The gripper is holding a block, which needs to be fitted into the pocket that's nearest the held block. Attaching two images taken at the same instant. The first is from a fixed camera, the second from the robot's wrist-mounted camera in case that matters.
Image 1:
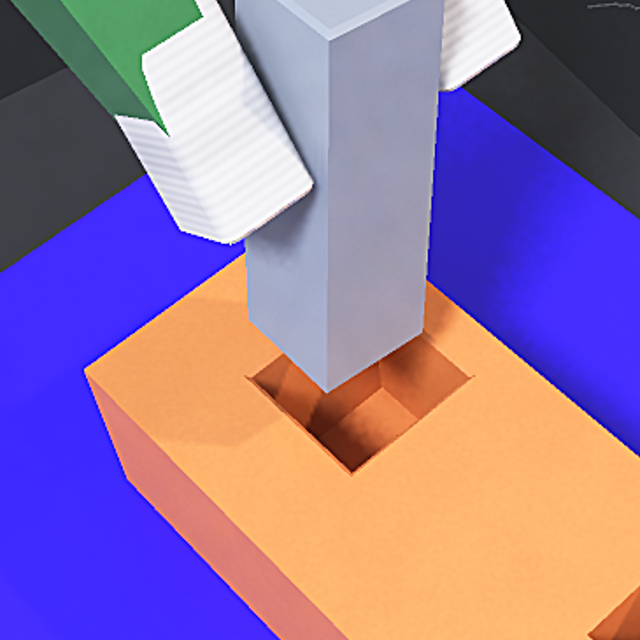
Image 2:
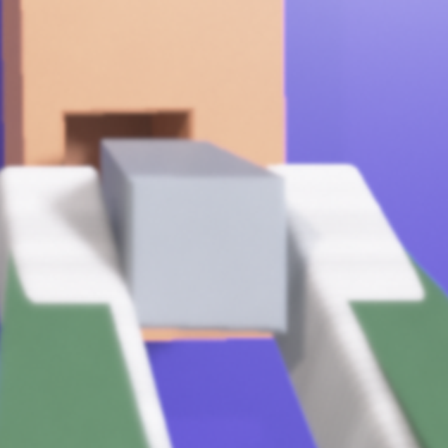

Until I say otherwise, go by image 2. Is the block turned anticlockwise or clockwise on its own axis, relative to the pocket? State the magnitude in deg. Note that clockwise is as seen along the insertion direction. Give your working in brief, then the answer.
Across its leading end, its midline runs from [105, 190] to [202, 191]
Matched to the pocket, that would run from [105, 191] to [202, 191]
So it's rolled about 1° clockwise
Answer: 1° clockwise

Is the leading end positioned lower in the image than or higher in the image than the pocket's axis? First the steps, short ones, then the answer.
Leading end at [153, 191], pocket at [128, 176]
Gap along the axis ≈ 9.7 mm
Pushed straight in, it lands at [137, 184]
Its miss has a component of 8.5 px toward the bottom of the picture
Scale that way ≈ 6.61 px/mm
Offset = 8.5 / 6.61 = 1.3 mm
Answer: Lower

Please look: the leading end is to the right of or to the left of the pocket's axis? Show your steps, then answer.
Leading end at [153, 191], pocket at [128, 176]
Gap along the axis ≈ 9.7 mm
Pushed straight in, it lands at [137, 184]
Its miss has a component of 9.1 px to the right
Scale that way ≈ 6.6 px/mm
Offset = 9.1 / 6.6 = 1.4 mm
Answer: Right

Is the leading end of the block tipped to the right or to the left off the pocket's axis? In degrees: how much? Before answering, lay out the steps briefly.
Leading end at [153, 191]
50 mm back along its center line: [202, 250]
If it were straight, that would be at [285, 247]
The difference has a component of 80.6 px to the left
At about 10.39 px/mm, that's 80.6 / 10.39 = 7.8 mm
Its rear end leans asin(7.8 / 50) = 9° that way, so its leading end points to the right
Answer: 9° right
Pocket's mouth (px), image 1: [359, 374]
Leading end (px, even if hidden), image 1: [335, 329]
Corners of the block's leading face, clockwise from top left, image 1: [255, 323], [342, 271], [414, 335], [327, 390]
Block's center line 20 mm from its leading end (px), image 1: [336, 208]
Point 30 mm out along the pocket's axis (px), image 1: [332, 221]
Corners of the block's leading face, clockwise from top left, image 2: [105, 144], [202, 144], [201, 238], [105, 237]
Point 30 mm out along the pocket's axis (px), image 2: [183, 198]
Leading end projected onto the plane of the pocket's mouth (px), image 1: [343, 375]

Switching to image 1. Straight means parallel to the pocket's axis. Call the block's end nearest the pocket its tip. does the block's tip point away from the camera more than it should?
no

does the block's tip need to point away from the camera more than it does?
yes
